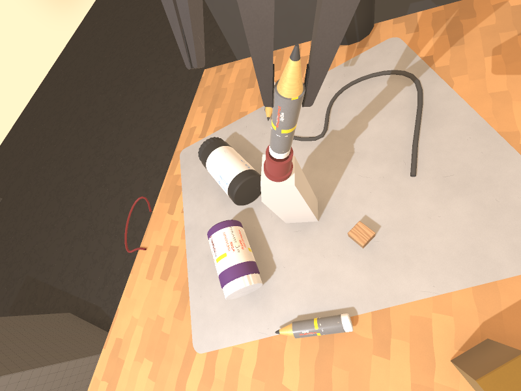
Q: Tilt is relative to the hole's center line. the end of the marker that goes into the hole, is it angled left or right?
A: left
